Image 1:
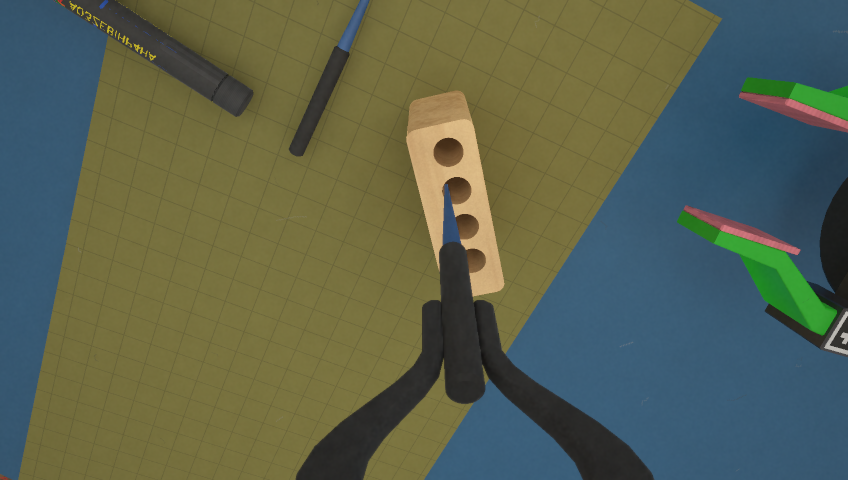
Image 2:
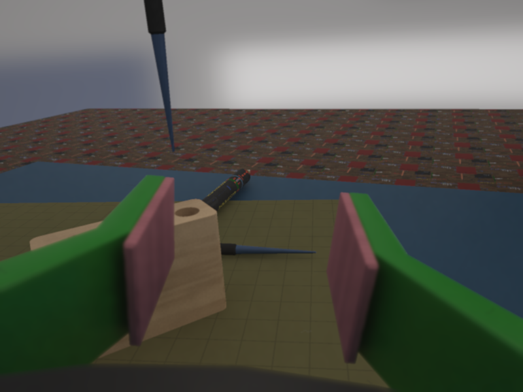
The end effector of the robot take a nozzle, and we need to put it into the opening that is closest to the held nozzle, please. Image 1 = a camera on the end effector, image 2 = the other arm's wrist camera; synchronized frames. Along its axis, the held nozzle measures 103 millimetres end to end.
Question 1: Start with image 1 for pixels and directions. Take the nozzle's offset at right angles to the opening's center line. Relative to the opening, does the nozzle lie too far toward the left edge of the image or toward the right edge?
It lies too far toward the left edge.
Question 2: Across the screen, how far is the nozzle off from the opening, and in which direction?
2.1 mm to the left
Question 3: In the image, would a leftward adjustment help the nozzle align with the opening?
No
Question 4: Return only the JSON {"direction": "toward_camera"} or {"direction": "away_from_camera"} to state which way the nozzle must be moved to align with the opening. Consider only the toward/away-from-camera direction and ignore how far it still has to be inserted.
{"direction": "toward_camera"}
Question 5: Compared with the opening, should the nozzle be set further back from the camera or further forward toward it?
Further forward
